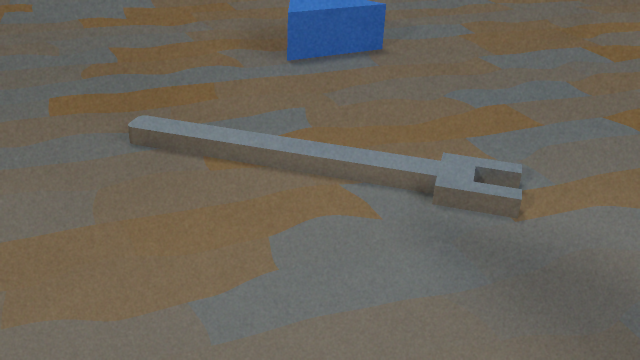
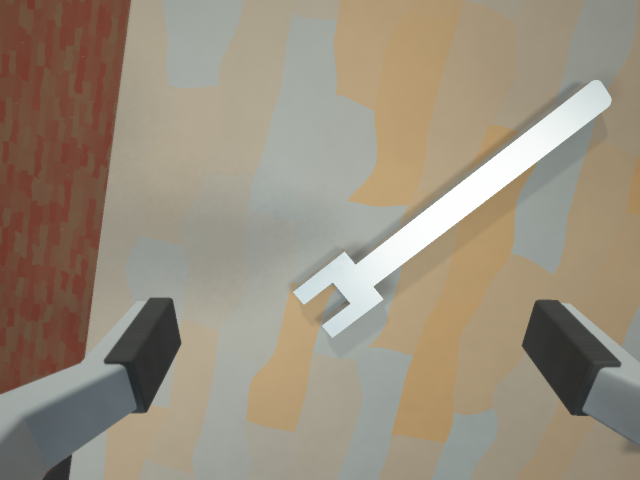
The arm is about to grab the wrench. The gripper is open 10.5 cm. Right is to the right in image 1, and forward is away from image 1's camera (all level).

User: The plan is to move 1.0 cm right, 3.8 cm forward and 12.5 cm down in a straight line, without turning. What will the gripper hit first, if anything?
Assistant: Nothing
